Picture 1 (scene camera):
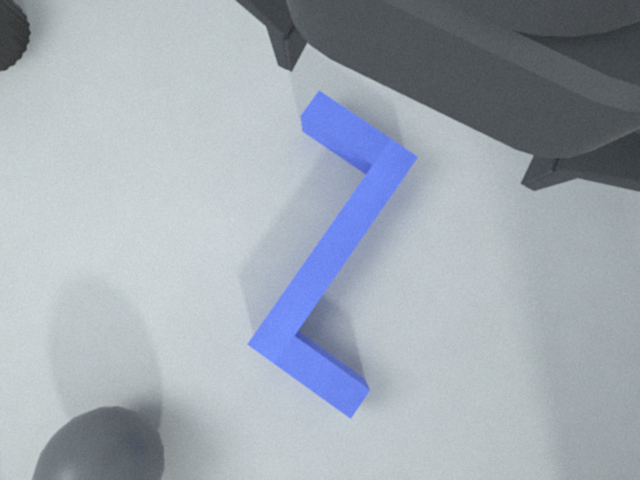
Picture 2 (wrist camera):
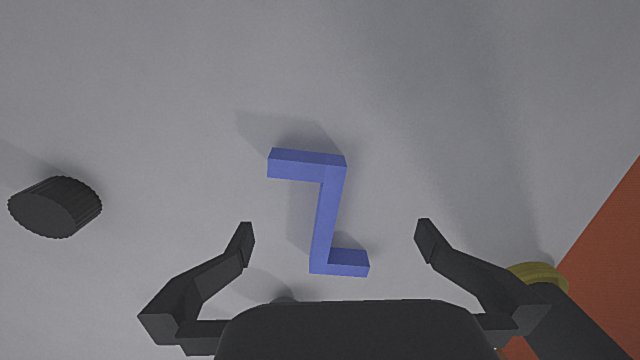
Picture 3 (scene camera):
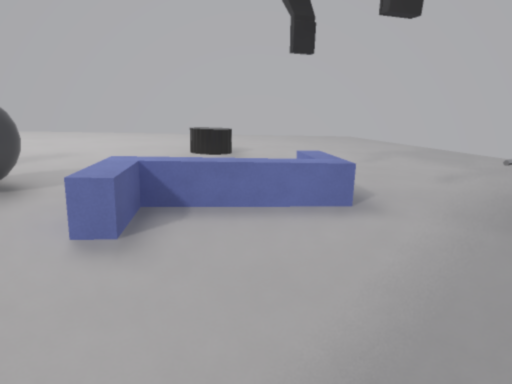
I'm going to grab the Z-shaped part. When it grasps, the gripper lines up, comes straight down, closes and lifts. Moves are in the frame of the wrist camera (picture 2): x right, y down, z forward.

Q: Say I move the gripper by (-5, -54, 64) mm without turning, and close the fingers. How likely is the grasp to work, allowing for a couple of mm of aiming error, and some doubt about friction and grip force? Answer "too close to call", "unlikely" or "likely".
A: unlikely

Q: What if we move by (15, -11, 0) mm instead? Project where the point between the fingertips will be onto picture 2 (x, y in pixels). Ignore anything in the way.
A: (361, 211)

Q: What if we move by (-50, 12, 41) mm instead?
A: (265, 233)
